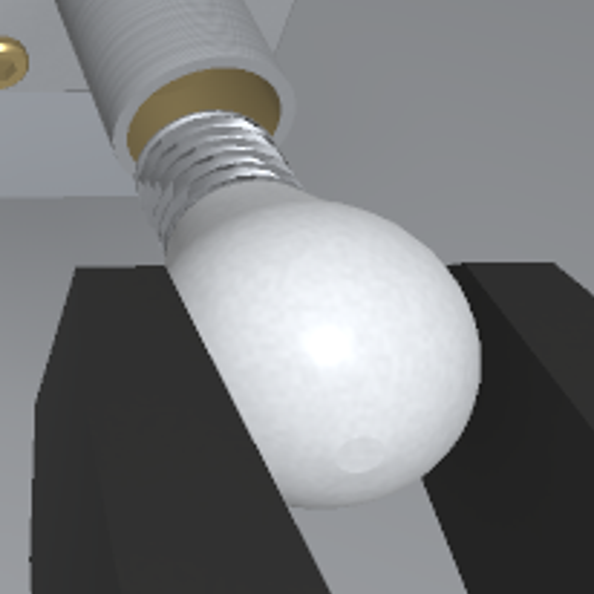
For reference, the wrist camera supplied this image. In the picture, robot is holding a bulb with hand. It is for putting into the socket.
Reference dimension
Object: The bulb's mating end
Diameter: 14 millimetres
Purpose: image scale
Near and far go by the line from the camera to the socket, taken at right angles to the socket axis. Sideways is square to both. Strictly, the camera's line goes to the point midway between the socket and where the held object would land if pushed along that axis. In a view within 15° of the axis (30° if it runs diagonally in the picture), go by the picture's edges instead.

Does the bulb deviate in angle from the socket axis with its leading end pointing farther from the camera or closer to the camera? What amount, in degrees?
Farther, 12°
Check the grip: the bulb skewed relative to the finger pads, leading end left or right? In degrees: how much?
Right, 4°
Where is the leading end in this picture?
(203, 167)
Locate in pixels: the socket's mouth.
(203, 126)
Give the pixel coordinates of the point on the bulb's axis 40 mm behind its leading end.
(349, 435)
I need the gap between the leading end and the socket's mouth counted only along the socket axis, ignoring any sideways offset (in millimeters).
5 mm
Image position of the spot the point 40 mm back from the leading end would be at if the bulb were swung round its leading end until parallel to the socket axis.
(356, 504)
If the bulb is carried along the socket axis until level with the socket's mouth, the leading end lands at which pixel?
(188, 134)
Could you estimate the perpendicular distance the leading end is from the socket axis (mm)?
2 mm
